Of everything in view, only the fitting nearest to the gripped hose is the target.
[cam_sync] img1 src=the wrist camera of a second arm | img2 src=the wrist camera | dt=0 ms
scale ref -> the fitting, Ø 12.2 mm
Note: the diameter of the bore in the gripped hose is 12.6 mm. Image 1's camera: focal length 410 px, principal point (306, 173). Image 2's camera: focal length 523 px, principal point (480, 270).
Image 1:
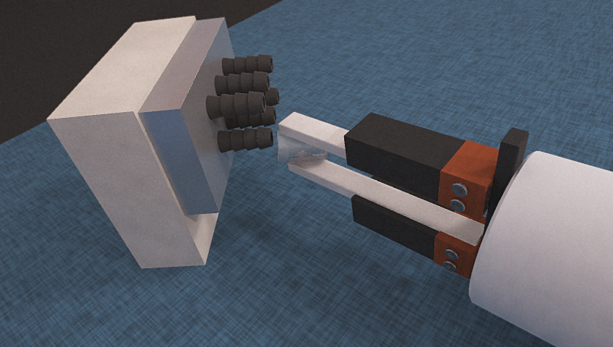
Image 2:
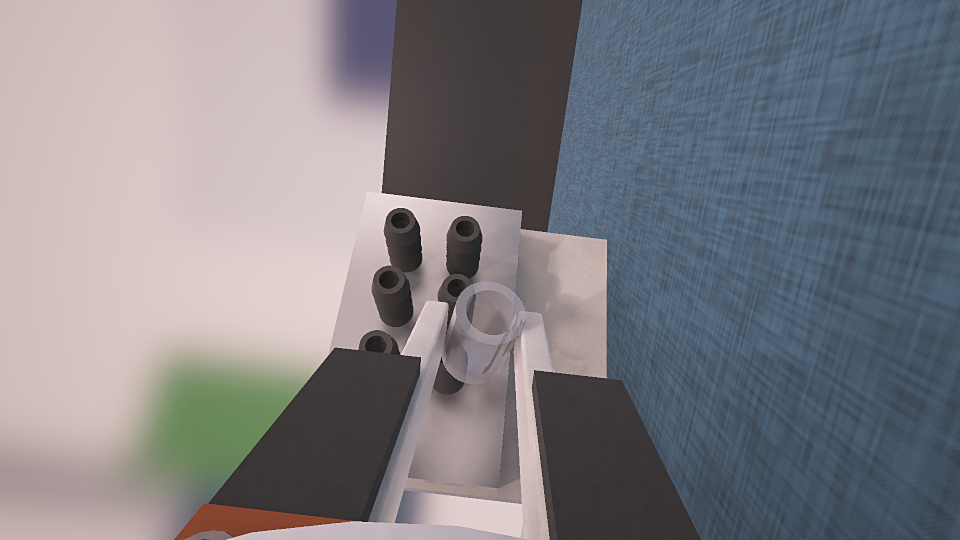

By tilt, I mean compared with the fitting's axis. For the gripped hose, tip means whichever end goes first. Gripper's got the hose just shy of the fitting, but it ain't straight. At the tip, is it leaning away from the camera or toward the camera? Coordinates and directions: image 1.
Toward
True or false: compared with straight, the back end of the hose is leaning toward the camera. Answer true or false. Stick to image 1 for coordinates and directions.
false
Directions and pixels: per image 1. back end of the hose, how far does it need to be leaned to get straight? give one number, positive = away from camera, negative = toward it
-11.9°
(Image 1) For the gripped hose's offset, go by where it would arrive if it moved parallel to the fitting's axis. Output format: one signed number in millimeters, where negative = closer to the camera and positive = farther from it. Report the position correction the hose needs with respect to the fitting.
-4.1
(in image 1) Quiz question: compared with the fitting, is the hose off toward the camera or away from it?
Away from it
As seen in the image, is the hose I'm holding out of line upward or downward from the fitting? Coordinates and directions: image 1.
downward
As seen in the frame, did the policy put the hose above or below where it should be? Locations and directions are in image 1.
Below
